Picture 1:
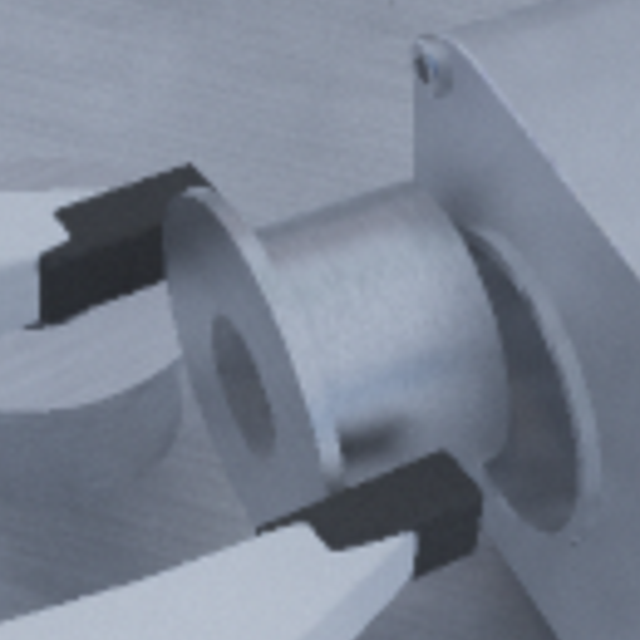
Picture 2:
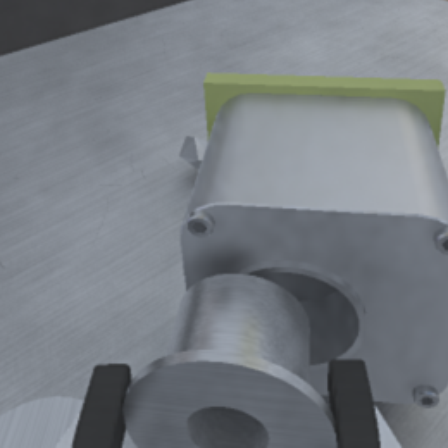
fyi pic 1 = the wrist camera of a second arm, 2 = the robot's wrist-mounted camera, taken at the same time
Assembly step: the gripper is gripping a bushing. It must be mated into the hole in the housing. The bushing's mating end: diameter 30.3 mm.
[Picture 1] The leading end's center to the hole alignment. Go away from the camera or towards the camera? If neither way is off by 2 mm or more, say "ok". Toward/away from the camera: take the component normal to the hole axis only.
Towards
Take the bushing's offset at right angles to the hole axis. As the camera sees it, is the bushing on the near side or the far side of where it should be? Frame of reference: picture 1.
the far side
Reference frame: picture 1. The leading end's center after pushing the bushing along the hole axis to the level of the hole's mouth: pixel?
[455, 316]
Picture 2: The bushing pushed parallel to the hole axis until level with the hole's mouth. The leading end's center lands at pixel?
[244, 315]
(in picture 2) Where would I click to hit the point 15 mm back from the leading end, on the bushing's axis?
[233, 391]
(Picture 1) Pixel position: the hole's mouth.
[504, 390]
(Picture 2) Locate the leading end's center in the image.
[243, 322]
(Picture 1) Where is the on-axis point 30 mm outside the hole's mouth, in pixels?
[233, 487]
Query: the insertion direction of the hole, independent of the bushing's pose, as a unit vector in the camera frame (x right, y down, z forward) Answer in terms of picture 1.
[0.89, -0.35, 0.30]
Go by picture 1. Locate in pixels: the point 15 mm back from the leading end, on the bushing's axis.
[309, 366]
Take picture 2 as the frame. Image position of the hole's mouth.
[290, 321]
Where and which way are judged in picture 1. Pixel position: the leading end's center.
[441, 321]
